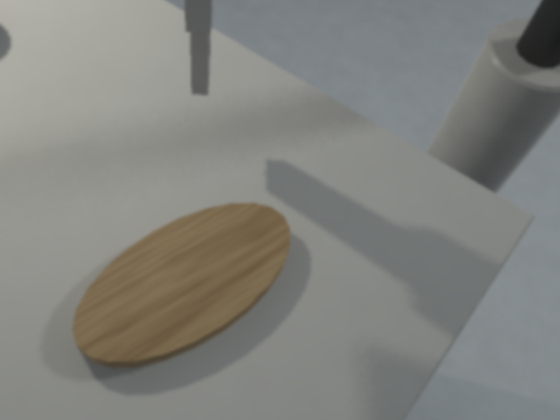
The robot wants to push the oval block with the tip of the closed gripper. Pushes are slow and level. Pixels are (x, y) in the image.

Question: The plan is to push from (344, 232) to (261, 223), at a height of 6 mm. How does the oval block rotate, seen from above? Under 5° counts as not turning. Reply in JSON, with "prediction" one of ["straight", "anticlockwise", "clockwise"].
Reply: {"prediction": "anticlockwise"}
